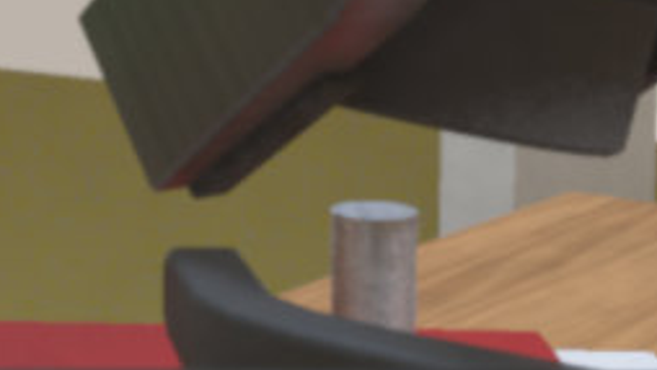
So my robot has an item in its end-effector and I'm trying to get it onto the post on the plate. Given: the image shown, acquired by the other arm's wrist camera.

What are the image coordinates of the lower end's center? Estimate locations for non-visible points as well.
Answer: [378, 99]
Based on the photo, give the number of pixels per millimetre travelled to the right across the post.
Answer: 9.0
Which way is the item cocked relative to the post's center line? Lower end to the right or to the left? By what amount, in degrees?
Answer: Left, 13°
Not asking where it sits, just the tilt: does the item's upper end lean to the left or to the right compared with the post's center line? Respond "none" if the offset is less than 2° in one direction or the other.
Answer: Right
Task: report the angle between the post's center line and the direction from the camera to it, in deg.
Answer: 77°
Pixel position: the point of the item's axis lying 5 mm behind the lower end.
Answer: [390, 51]
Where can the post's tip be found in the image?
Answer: [374, 210]
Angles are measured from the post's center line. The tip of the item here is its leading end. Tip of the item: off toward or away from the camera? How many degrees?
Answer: Toward, 5°
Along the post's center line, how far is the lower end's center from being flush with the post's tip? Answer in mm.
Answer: 16 mm
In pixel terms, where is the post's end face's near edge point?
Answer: [373, 219]
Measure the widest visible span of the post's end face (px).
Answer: 86 px
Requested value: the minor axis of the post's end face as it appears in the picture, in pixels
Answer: 18 px
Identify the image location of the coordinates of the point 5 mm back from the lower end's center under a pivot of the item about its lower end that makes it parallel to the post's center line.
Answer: [379, 50]
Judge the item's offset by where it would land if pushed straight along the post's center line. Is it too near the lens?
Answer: Yes
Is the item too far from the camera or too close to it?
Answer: Too close to the camera, by 20 mm.
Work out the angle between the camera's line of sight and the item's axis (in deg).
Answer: 86°
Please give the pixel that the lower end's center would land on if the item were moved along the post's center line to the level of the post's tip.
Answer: [376, 254]
